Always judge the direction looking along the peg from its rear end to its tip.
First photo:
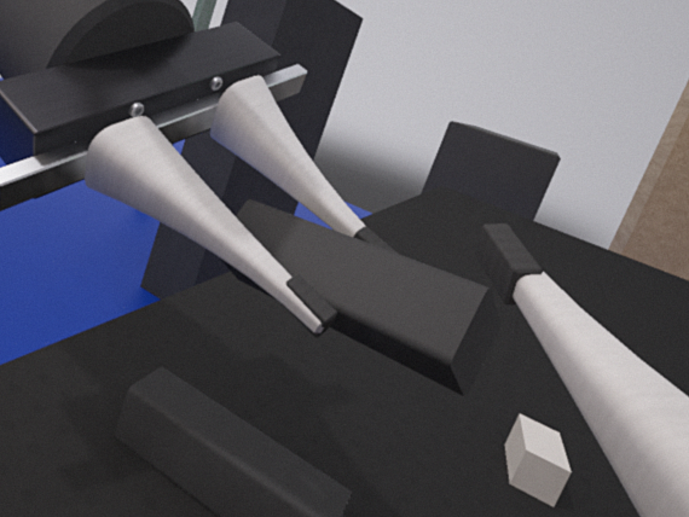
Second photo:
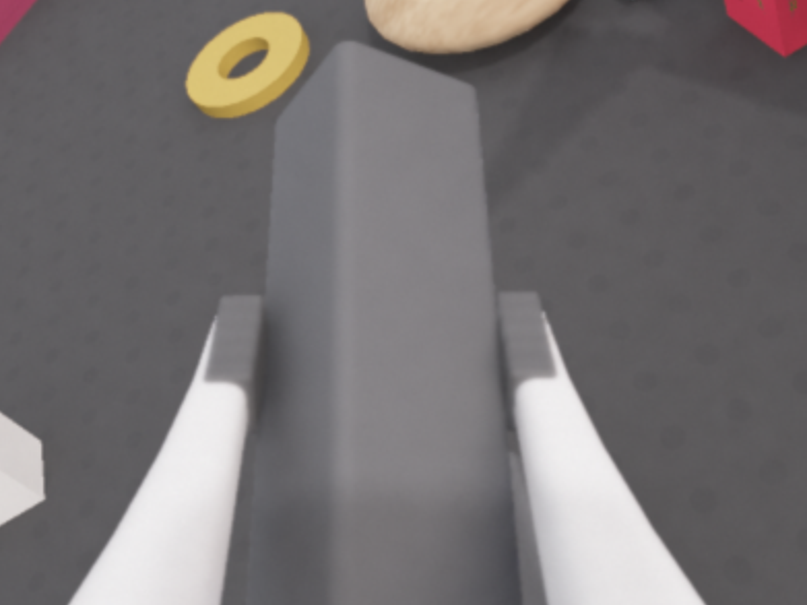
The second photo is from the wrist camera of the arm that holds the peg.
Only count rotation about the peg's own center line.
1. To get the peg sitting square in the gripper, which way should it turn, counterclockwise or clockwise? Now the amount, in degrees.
30 degrees counterclockwise
